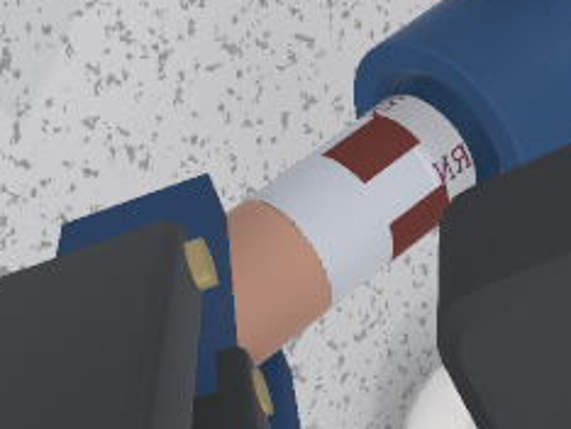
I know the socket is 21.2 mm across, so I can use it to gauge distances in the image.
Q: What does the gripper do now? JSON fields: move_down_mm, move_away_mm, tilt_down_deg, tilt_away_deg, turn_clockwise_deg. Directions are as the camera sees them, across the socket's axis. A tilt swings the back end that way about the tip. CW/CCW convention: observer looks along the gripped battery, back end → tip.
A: {"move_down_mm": 0.0, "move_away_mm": 0.0, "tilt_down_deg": 0, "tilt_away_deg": 0, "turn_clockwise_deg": 0}
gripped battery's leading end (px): [426, 150]
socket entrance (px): [434, 144]
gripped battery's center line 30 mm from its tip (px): [270, 267]
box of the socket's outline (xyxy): [379, 78, 493, 208]
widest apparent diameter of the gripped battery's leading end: 131 px
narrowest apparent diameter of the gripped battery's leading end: 73 px
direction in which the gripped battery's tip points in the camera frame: [0.75, -0.53, 0.39]
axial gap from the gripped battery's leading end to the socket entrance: 2 mm
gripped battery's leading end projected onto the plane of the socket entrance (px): [434, 144]
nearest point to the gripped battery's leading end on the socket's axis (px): [426, 150]
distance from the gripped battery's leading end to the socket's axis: 0 mm
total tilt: 0°
